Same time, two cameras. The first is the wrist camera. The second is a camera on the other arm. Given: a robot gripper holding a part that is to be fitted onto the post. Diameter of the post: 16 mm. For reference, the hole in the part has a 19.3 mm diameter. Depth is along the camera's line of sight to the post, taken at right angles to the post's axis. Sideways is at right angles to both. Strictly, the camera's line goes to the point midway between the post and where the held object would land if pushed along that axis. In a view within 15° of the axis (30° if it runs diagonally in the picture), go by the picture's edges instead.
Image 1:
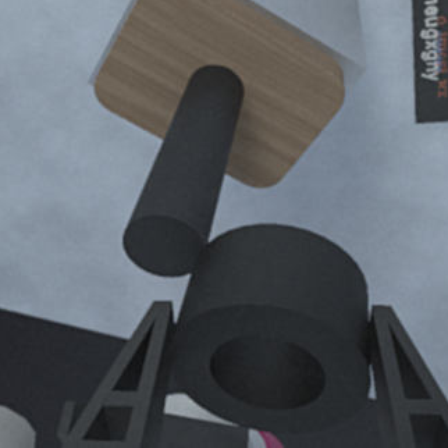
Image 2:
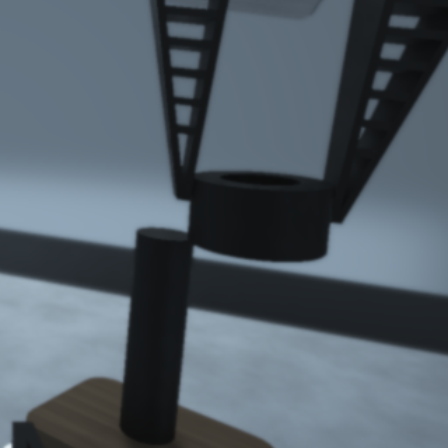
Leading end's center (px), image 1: (278, 288)
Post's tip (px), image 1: (163, 247)
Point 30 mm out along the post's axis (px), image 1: (112, 401)
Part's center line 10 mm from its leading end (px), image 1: (272, 334)
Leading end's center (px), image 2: (254, 244)
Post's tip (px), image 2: (165, 233)
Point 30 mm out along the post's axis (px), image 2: (175, 127)
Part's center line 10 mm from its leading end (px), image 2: (257, 207)
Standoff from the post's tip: 1 mm
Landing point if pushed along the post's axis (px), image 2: (254, 247)
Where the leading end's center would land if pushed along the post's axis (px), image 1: (278, 285)
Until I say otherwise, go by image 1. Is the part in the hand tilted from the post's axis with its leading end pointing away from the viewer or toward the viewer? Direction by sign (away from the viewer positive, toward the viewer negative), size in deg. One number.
-1.2
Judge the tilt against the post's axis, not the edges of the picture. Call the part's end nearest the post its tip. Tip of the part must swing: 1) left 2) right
1
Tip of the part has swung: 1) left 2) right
2
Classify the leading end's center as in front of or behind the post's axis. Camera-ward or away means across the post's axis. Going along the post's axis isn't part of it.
Behind
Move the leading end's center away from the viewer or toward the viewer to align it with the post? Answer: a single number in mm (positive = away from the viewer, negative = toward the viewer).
-3
